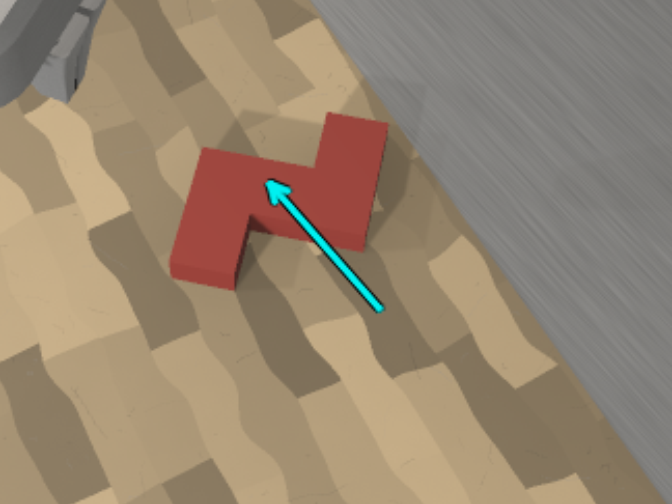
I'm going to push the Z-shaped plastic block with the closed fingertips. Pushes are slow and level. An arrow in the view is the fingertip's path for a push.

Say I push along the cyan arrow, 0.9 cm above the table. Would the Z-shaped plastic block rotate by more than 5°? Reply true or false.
true
